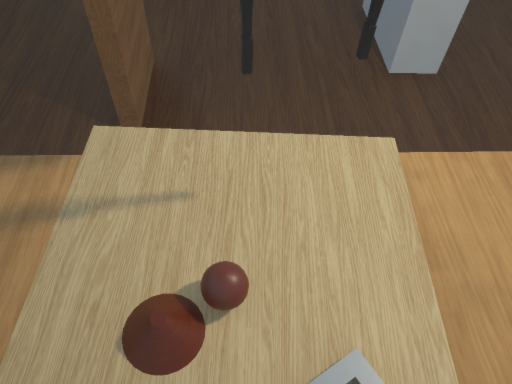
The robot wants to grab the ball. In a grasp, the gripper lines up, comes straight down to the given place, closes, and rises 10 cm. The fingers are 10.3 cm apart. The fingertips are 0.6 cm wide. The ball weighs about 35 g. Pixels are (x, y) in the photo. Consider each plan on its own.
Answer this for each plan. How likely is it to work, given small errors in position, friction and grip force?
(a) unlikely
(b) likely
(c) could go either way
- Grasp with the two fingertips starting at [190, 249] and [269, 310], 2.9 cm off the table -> b
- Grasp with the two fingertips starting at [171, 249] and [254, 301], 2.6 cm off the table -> b
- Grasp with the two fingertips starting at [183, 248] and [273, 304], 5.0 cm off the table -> a
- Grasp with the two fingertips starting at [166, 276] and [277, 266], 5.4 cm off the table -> a
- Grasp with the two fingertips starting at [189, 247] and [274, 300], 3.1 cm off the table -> c
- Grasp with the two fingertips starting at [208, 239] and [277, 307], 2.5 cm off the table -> a
